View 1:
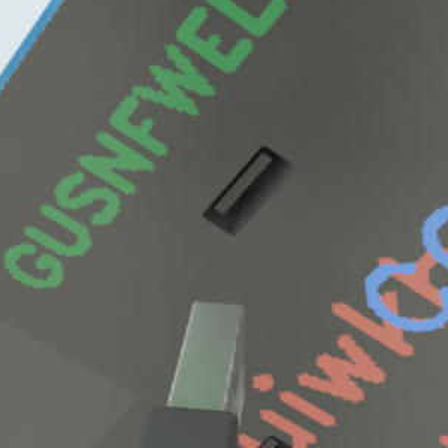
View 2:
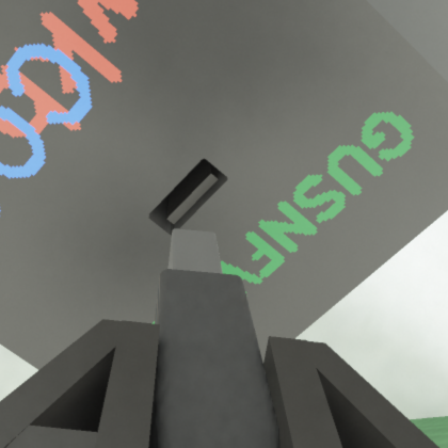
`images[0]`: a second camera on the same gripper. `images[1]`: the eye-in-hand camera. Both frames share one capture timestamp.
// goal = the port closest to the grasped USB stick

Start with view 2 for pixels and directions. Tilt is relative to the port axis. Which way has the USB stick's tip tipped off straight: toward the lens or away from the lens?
Away from the lens, by 4°.
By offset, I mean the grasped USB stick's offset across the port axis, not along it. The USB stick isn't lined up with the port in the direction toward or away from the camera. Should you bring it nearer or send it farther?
Farther
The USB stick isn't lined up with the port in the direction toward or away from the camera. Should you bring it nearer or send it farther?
Farther
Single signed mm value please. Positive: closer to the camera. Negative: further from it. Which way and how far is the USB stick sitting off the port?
1.1
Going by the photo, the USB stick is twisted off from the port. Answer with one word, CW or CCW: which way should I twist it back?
CW
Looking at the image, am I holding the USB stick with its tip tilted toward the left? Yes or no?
Yes
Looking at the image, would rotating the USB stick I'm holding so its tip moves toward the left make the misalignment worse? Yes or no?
Yes
